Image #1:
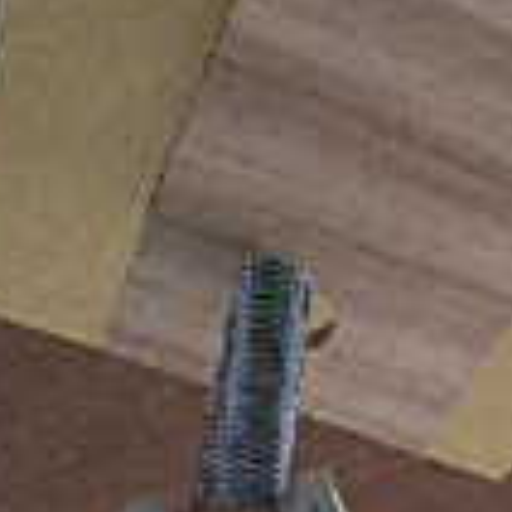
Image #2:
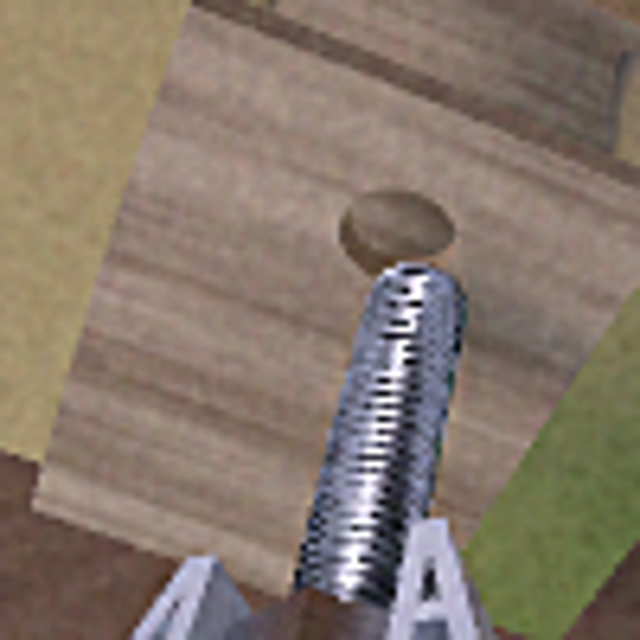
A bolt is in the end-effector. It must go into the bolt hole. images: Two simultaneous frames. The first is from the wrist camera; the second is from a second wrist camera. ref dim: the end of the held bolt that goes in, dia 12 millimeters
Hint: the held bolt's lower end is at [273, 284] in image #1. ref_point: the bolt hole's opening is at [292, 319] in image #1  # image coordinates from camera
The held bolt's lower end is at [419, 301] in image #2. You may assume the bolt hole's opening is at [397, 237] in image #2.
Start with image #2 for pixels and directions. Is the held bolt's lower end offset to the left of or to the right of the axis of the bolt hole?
Right
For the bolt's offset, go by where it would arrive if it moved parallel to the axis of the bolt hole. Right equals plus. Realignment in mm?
-4.3 mm
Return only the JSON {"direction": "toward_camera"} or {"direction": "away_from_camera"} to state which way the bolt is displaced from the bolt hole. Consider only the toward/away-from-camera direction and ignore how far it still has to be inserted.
{"direction": "away_from_camera"}
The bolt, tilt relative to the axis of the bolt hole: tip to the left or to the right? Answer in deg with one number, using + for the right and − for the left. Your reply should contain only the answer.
0
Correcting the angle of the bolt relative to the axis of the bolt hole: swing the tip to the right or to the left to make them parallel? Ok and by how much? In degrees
0°
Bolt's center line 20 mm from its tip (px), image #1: [259, 370]
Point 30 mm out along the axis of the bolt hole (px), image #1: [274, 454]
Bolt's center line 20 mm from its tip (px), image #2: [391, 416]
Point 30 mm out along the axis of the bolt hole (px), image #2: [350, 413]
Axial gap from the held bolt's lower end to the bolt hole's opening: 1.5 mm
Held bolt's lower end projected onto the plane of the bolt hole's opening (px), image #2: [421, 293]
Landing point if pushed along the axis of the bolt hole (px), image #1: [274, 278]
